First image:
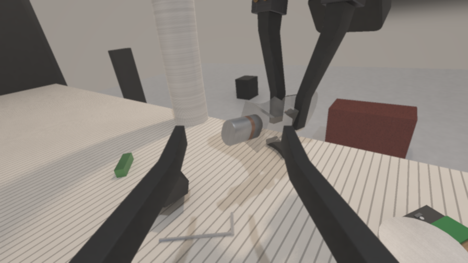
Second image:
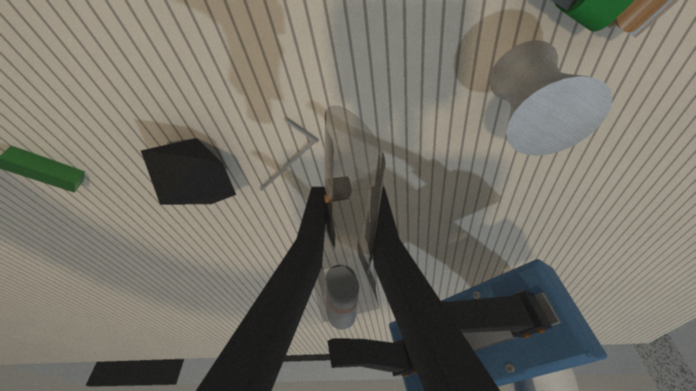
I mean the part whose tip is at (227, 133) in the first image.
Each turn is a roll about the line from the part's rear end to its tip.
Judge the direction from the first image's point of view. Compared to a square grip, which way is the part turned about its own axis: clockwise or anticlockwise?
clockwise

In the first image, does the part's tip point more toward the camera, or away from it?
toward

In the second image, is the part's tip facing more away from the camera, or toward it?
away

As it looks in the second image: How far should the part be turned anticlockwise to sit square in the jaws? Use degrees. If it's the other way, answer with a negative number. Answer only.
-17

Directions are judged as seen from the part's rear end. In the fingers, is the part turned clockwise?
no

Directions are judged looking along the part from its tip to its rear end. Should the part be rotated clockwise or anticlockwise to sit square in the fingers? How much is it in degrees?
anticlockwise, 17 degrees
